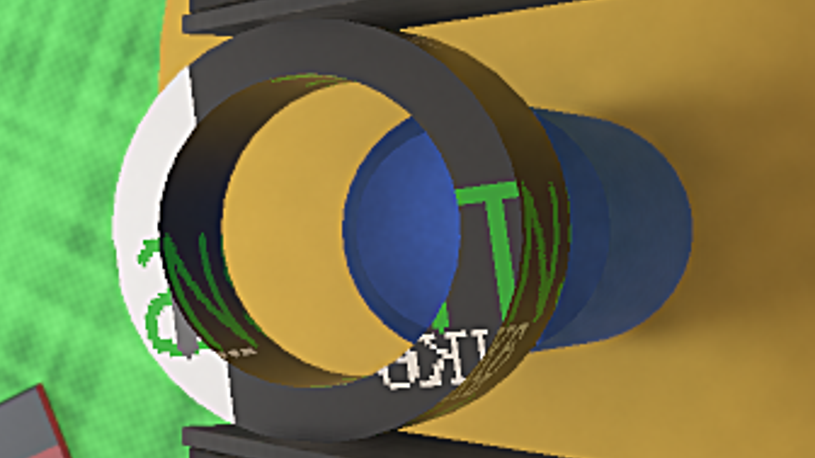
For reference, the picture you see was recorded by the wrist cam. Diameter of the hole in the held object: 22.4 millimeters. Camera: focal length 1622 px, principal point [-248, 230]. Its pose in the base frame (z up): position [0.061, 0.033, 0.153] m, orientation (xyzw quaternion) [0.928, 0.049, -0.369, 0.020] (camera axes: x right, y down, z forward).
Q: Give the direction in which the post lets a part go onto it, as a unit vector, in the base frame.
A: [0.00, 0.00, -1.00]
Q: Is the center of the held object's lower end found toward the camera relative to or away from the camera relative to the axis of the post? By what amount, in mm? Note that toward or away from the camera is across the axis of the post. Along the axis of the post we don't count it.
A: 7 mm away
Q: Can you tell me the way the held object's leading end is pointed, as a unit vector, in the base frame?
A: [0.00, 0.01, -1.00]
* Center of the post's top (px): [458, 229]
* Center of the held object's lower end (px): [358, 229]
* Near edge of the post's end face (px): [570, 229]
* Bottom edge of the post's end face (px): [458, 333]
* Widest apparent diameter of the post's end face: 214 px
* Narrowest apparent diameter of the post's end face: 208 px
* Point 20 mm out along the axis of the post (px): [345, 229]
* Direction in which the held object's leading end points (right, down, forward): [0.69, -0.01, 0.73]
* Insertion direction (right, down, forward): [0.69, 0.00, 0.73]
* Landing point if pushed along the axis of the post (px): [370, 229]
